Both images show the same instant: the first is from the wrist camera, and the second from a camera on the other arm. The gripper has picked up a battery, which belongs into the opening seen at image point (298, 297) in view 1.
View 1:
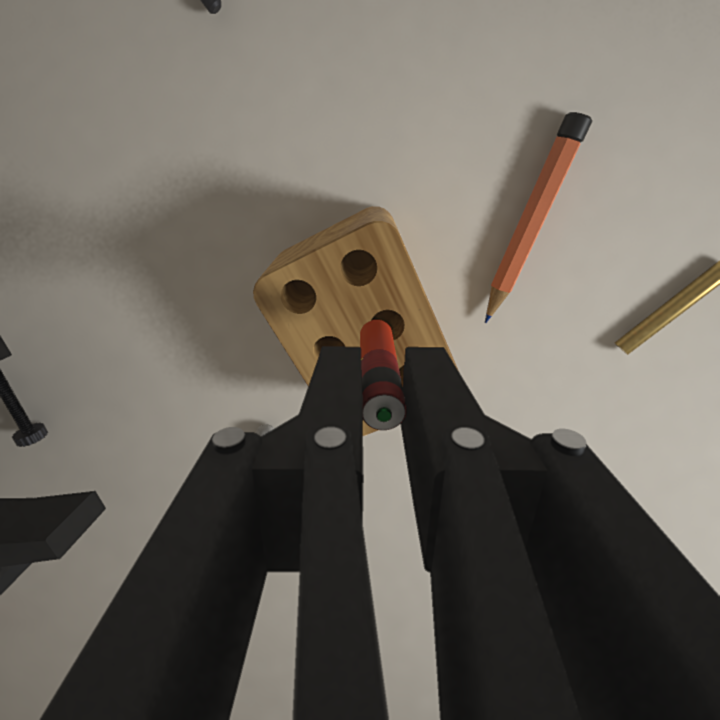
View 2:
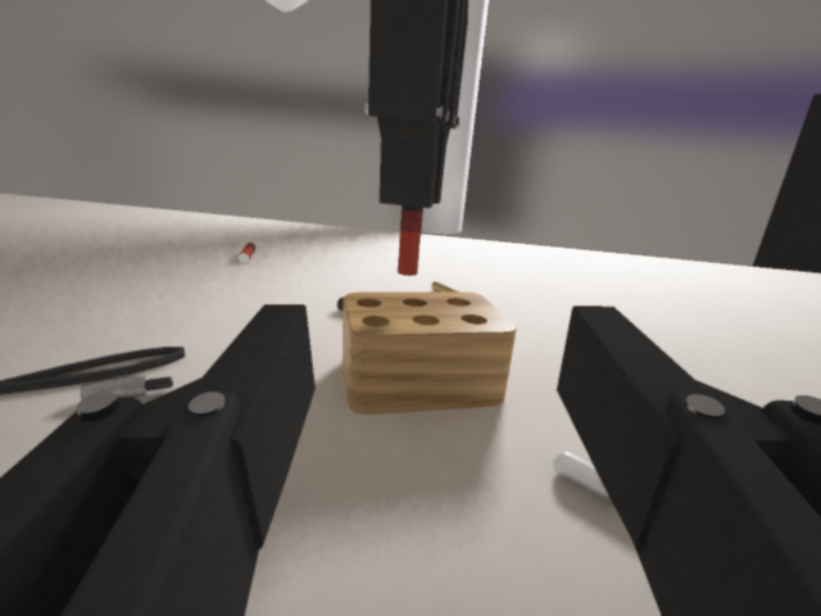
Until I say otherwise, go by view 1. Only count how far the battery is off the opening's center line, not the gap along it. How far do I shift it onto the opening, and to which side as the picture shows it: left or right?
28 mm to the left

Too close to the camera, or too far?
Too far.

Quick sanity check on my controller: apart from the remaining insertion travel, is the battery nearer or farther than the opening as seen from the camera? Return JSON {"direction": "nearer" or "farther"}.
{"direction": "farther"}
